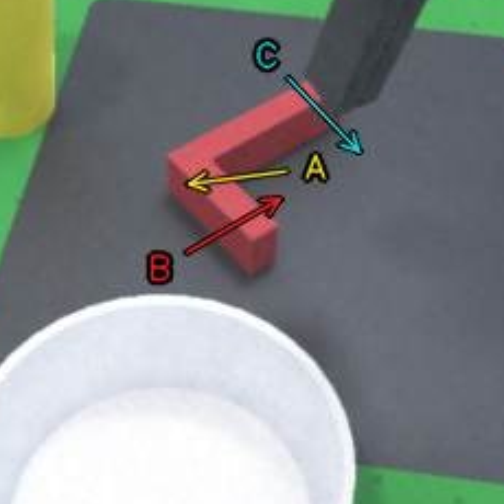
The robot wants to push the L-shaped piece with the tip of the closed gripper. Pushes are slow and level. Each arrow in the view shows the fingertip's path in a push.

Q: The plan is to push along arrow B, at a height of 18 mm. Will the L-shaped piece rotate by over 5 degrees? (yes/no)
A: yes
